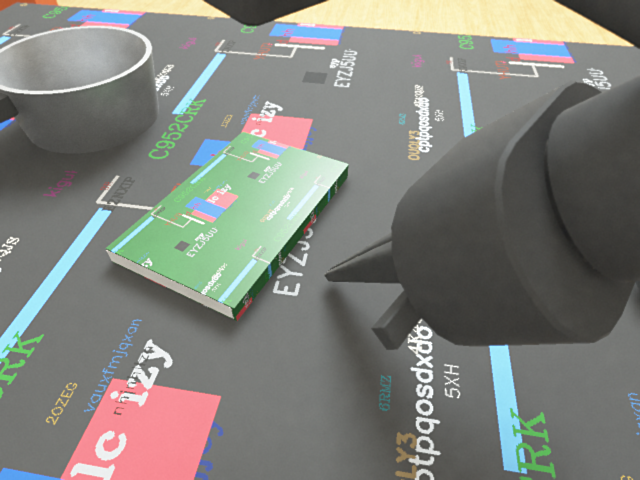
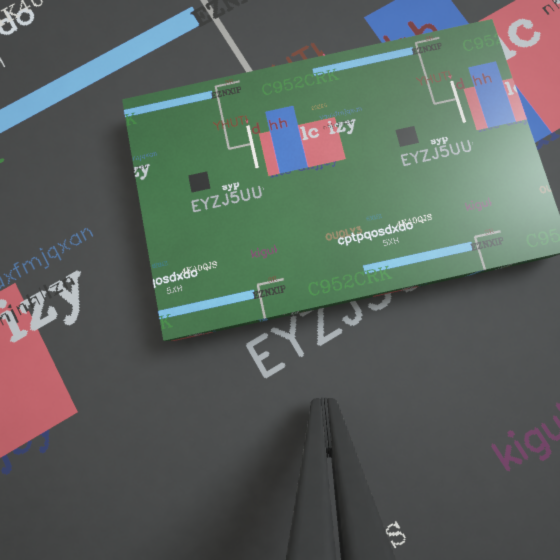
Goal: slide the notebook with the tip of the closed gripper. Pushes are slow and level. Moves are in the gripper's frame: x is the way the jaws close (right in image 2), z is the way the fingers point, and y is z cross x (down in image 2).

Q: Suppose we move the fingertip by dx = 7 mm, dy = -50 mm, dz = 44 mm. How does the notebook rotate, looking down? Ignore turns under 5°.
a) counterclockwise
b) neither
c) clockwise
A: b

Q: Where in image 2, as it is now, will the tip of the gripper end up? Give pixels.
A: [337, 205]

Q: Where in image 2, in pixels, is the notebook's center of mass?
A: [334, 178]
